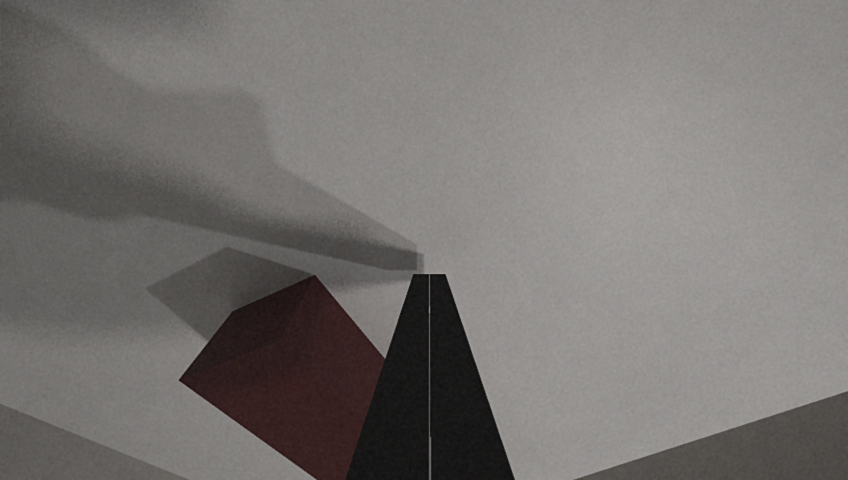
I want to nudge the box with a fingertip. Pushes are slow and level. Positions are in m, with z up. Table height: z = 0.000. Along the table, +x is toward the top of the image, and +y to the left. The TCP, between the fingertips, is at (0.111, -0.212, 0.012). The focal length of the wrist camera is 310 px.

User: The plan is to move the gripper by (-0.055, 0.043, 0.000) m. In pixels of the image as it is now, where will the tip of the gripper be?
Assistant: (339, 375)

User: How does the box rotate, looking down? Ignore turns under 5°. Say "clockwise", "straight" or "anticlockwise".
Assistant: straight
